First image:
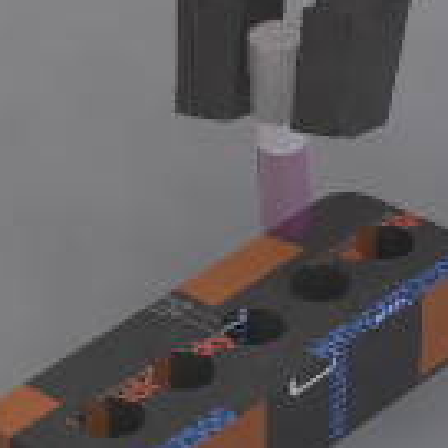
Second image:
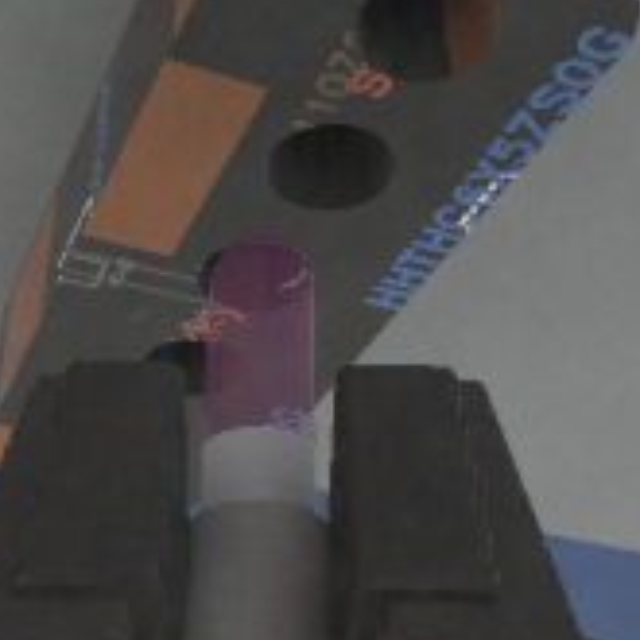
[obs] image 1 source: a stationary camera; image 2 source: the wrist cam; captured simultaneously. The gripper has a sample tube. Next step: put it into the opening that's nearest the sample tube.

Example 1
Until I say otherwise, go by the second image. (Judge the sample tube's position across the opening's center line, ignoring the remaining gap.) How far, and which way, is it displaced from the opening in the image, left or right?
6.2 mm left
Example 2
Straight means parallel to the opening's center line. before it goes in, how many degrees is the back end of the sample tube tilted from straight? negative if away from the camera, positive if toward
-1.5°
